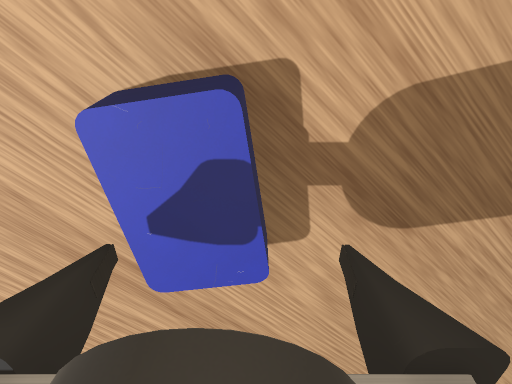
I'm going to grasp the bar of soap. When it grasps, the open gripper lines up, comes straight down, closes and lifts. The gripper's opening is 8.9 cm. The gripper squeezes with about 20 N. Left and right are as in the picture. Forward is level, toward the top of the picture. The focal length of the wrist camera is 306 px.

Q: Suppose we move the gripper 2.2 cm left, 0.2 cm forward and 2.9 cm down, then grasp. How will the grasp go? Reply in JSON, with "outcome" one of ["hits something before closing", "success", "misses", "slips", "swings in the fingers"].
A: {"outcome": "success"}

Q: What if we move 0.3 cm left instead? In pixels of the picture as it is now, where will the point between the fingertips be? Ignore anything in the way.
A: [221, 252]

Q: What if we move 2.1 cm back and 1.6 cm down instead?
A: [232, 262]

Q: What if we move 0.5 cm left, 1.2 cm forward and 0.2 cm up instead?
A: [214, 232]

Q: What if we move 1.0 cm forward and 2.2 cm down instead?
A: [231, 201]
